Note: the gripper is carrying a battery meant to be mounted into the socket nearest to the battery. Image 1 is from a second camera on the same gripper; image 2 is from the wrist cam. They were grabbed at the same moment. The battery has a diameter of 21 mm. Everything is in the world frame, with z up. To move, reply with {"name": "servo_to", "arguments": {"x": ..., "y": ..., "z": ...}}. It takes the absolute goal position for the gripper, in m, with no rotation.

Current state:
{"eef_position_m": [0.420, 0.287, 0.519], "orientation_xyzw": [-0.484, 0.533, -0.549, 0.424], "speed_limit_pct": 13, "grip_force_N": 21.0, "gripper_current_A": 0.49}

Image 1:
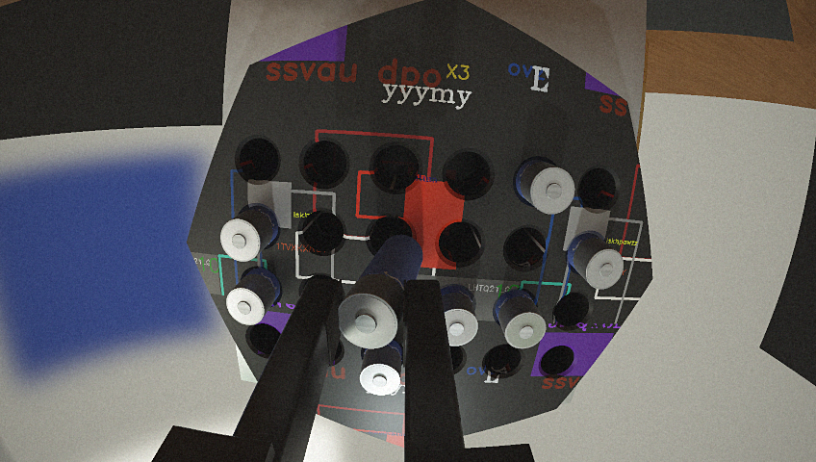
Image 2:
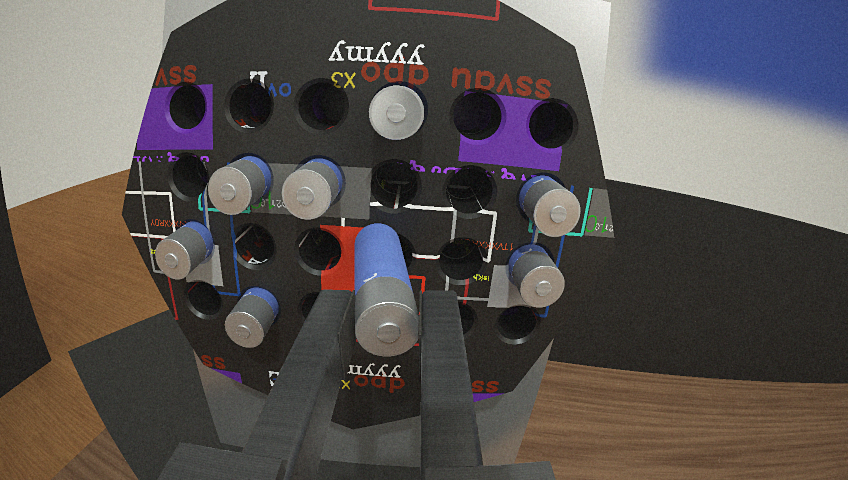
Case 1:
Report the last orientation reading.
[-0.484, 0.533, -0.549, 0.424]
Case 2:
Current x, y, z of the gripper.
[0.420, 0.287, 0.519]
